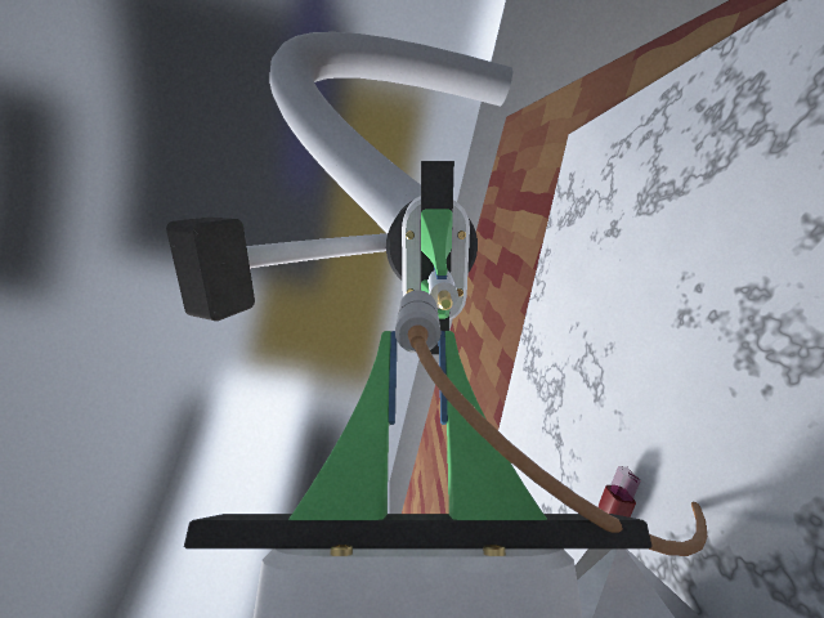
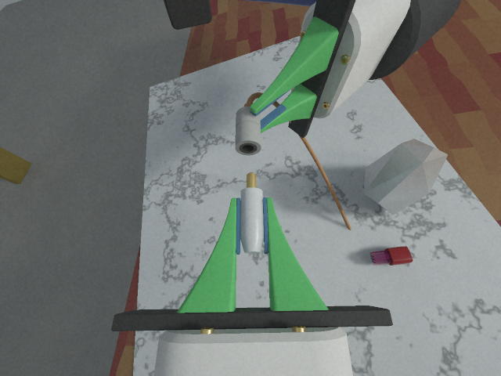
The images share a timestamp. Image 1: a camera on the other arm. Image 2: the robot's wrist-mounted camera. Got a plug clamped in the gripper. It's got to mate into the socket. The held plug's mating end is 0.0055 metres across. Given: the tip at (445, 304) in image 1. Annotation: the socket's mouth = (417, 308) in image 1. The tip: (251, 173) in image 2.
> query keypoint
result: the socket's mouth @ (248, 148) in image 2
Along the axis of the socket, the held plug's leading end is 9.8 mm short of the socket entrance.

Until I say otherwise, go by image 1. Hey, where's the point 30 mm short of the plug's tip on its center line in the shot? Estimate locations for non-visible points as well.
(441, 283)
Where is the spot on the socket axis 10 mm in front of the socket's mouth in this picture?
(417, 300)
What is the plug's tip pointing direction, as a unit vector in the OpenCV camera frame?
[0.00, 0.33, -0.94]
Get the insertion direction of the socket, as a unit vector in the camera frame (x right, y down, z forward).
[0.00, 0.33, -0.94]
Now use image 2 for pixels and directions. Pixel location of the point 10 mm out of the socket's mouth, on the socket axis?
(248, 164)
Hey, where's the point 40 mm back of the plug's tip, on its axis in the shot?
(252, 246)
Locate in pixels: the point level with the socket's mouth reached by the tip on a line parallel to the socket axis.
(251, 159)
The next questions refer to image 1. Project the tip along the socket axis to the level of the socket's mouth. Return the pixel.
(447, 312)
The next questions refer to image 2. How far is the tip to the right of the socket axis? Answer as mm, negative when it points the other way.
1.6
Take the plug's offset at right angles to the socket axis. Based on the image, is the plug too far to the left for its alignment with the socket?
No
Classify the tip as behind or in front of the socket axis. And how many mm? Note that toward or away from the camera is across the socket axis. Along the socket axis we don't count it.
behind, 11.0 mm
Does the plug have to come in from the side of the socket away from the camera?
Yes
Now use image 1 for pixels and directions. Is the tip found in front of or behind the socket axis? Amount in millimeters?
behind, 2.9 mm
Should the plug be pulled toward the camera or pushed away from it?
pulled
